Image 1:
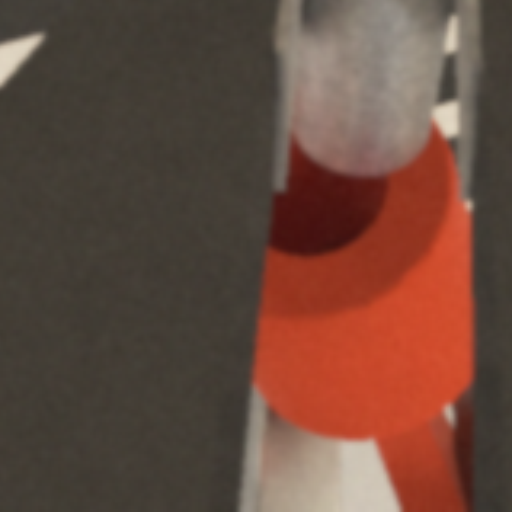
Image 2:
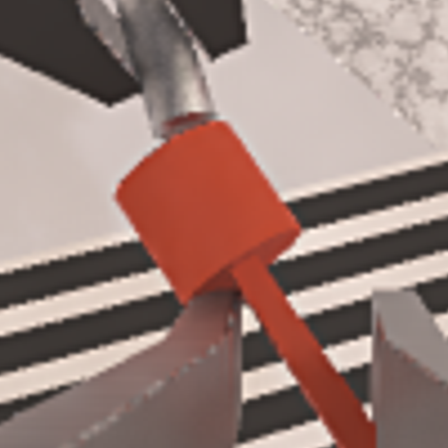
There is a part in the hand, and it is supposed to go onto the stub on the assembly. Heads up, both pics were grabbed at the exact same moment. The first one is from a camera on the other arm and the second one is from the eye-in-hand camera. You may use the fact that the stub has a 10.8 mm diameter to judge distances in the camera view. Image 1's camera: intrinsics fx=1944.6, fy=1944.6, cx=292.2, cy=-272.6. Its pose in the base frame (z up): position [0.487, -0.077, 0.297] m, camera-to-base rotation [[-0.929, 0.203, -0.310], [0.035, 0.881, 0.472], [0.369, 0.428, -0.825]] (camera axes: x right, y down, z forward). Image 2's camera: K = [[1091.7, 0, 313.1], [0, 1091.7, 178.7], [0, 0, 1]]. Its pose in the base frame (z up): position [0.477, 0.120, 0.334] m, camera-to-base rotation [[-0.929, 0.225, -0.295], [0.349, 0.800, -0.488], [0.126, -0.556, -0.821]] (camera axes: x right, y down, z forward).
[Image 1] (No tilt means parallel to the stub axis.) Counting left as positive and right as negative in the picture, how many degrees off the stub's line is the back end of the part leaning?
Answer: -15.6°
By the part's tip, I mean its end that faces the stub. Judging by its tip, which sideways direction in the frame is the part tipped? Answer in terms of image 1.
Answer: Left
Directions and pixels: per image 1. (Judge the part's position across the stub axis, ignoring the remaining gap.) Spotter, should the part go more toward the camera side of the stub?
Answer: No
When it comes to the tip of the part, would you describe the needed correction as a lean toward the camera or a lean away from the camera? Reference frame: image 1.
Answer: Away
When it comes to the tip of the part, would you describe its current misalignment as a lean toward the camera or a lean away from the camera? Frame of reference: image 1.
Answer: Toward
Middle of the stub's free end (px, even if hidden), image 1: (359, 124)
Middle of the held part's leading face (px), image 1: (314, 188)
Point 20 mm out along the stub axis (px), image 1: (338, 268)
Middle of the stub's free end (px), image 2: (186, 131)
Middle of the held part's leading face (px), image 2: (173, 162)
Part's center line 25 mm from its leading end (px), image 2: (259, 291)
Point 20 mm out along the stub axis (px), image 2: (221, 246)
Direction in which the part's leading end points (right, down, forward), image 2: [-0.56, -0.80, 0.21]
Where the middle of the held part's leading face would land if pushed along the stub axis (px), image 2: (164, 134)
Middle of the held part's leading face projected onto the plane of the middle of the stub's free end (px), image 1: (318, 150)
